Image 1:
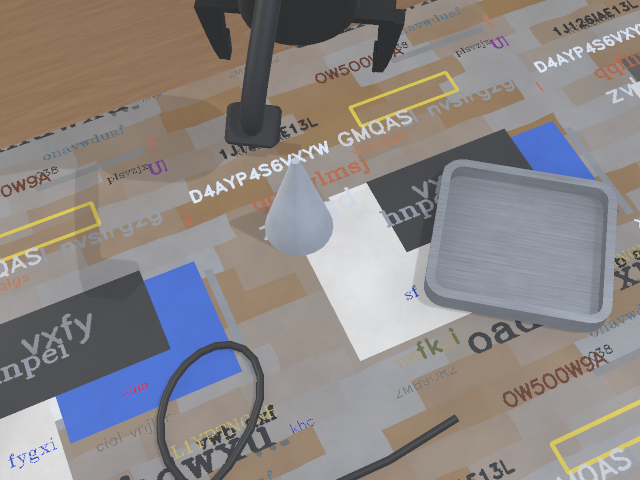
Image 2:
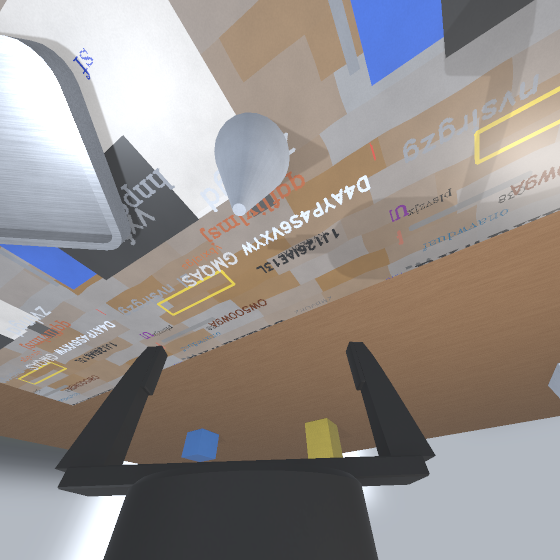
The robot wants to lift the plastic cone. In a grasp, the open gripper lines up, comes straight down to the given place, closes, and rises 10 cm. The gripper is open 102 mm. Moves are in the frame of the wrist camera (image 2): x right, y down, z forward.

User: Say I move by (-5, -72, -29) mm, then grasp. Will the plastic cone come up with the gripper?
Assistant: Yes

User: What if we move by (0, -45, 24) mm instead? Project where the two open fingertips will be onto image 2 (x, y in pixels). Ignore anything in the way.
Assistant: (183, 270) and (336, 269)
